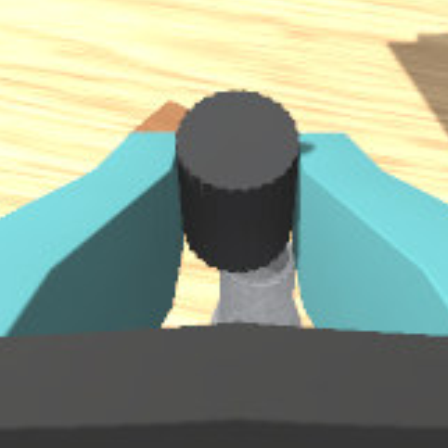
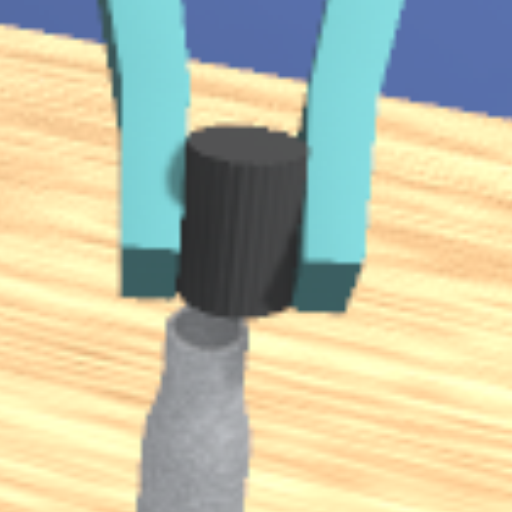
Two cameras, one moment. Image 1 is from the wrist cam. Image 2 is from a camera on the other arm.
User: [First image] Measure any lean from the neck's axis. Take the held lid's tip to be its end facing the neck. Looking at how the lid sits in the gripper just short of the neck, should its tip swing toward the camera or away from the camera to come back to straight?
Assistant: Its tip should swing 11° toward the camera.

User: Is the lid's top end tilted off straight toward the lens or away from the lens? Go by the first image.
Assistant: Toward the lens, 11 degrees.

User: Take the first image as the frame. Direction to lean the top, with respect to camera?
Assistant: Away from the camera.

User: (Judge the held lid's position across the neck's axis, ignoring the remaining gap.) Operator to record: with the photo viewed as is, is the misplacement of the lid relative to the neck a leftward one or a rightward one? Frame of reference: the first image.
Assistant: Leftward
